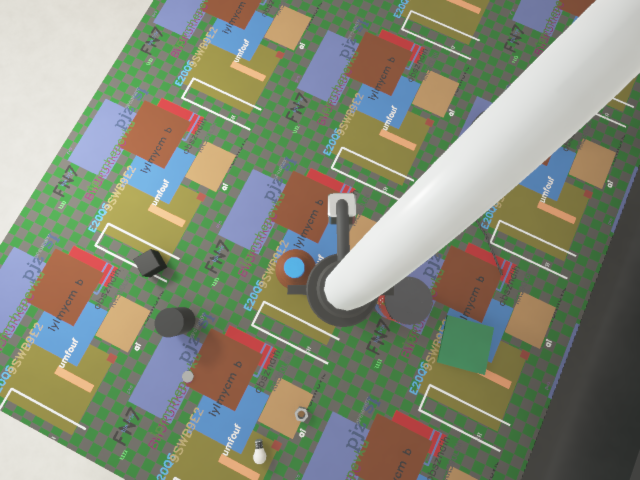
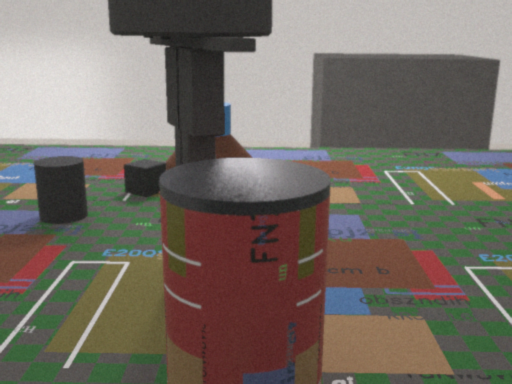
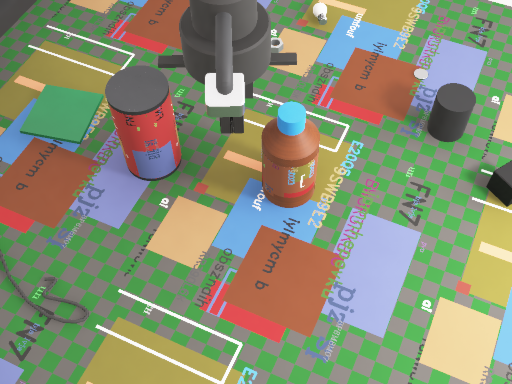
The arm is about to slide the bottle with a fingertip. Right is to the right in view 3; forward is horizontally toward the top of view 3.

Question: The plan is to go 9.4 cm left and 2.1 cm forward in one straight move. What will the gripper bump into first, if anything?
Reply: The can
